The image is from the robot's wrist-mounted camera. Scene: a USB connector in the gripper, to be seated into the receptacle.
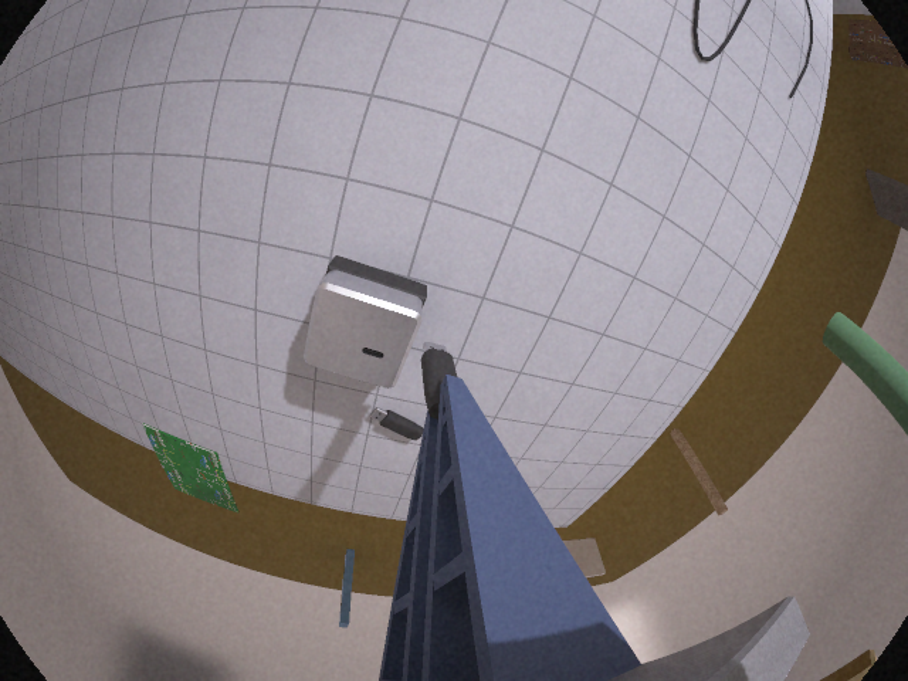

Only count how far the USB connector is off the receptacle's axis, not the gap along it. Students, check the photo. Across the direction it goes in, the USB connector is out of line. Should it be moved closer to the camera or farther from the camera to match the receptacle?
Farther
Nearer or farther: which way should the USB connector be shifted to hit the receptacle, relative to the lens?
Farther
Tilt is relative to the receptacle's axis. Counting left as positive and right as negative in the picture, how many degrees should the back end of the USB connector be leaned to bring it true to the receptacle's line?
4°
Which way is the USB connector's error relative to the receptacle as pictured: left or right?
Right
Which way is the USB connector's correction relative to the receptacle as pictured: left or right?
Left
